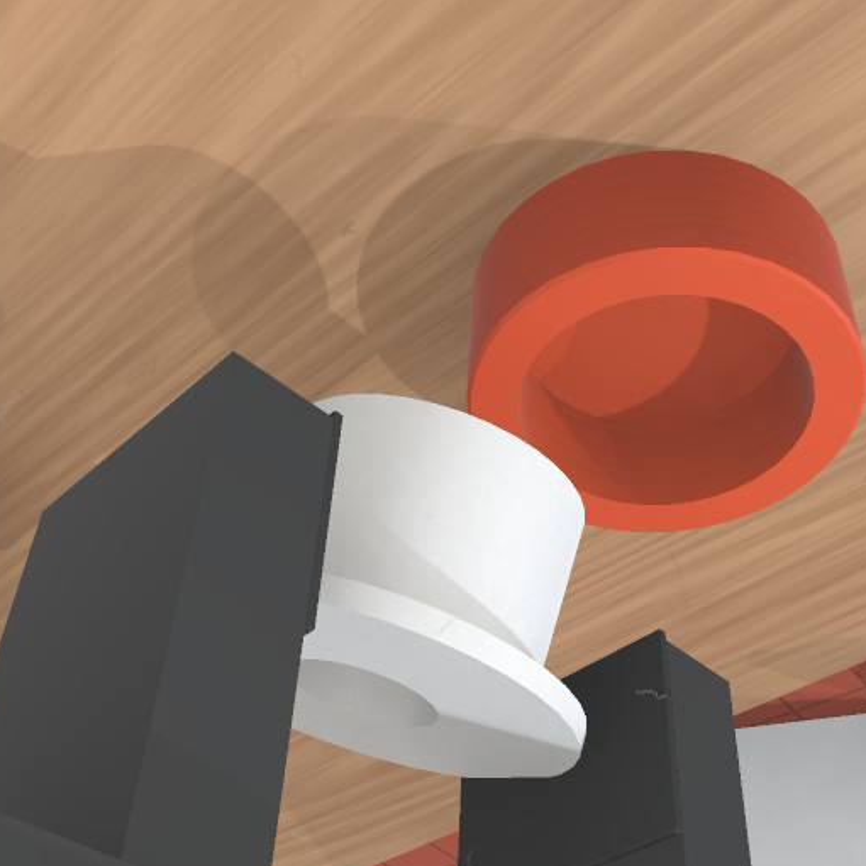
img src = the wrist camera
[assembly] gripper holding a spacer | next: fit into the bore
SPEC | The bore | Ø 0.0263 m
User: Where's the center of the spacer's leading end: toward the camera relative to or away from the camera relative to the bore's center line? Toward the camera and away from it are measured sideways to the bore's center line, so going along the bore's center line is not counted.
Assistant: Toward

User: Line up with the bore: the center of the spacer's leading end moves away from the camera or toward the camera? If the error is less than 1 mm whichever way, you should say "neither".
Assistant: Away

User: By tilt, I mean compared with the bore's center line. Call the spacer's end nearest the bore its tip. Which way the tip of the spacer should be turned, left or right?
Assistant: It should be turned to the left.

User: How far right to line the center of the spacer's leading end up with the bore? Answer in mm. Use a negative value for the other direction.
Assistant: 19.5

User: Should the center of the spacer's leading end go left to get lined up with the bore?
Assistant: No

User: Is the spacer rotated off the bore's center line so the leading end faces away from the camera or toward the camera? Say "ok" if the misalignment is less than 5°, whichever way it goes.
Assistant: Toward

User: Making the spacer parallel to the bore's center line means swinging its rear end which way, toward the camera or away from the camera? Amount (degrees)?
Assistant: Toward, 13°
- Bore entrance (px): [664, 408]
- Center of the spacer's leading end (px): [436, 482]
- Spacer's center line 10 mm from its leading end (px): [397, 591]
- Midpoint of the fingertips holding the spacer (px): [411, 594]
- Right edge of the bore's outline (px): [813, 405]
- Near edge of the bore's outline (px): [672, 294]
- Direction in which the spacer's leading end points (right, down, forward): [0.28, -0.85, 0.45]
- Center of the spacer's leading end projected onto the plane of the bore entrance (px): [442, 378]
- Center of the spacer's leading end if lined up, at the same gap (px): [675, 513]
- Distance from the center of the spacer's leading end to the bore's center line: 20.0 mm
